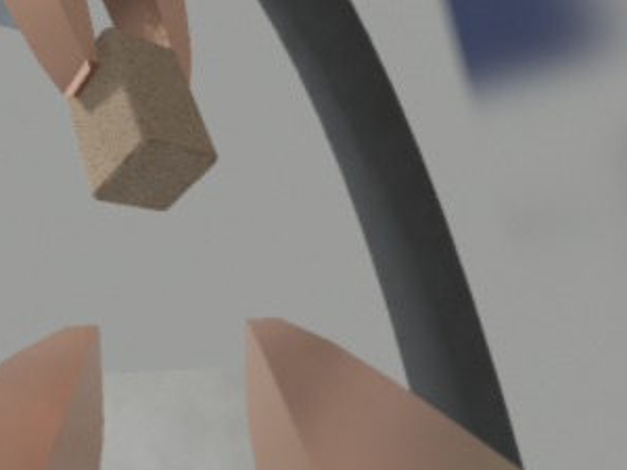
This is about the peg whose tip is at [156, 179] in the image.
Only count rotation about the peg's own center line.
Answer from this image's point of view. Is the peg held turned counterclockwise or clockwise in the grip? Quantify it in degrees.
4 deg clockwise
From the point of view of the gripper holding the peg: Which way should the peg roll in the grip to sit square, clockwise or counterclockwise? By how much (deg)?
4 deg clockwise
